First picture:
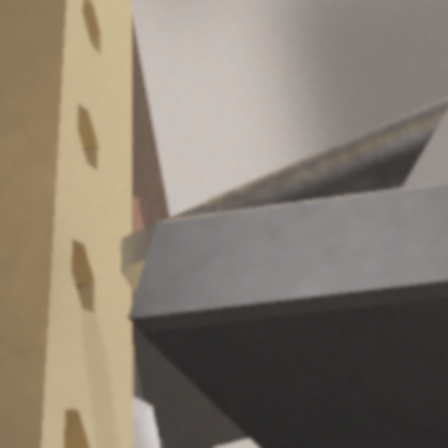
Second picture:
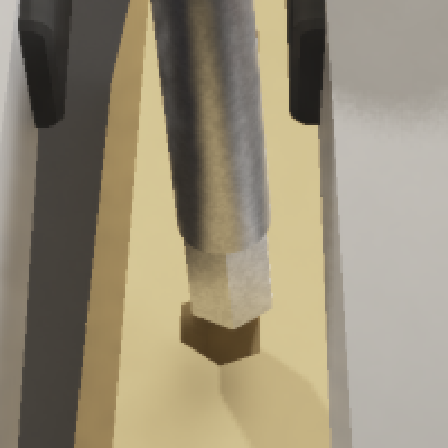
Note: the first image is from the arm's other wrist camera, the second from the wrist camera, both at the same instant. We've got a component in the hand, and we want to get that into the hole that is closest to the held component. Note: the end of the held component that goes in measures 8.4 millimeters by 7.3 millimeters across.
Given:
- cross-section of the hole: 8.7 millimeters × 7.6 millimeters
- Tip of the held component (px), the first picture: [137, 271]
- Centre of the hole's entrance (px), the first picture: [83, 275]
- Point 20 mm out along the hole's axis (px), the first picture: [274, 231]
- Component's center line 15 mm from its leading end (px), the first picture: [266, 216]
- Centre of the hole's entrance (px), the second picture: [220, 328]
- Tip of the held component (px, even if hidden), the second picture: [232, 297]
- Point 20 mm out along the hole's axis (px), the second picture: [265, 174]
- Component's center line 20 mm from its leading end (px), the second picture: [215, 134]
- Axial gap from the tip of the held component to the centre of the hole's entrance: 6 mm
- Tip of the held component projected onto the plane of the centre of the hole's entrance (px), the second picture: [219, 337]
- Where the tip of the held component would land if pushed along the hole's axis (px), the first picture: [83, 284]

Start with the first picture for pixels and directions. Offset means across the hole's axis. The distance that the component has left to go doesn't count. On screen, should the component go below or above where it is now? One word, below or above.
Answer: above

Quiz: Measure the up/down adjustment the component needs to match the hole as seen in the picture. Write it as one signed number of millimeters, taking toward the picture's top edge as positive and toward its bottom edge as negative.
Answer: +1 mm

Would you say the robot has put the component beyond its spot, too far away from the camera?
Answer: No

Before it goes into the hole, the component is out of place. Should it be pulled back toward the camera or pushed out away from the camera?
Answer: Pushed out

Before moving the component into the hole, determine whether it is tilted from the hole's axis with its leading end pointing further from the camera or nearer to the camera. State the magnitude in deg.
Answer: Further, 12.2 degrees

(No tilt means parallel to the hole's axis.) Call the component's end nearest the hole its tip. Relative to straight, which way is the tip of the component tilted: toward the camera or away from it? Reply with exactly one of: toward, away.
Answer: away

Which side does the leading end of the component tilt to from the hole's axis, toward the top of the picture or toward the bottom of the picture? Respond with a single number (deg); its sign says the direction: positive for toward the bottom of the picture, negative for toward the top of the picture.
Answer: 10.0

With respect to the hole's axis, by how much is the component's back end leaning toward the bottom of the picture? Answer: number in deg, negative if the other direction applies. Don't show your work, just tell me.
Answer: -10.0

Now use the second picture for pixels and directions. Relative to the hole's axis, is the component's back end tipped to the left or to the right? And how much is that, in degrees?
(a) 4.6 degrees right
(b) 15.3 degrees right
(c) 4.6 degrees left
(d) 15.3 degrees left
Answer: d

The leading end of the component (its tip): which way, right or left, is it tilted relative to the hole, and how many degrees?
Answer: Right, 15.3°
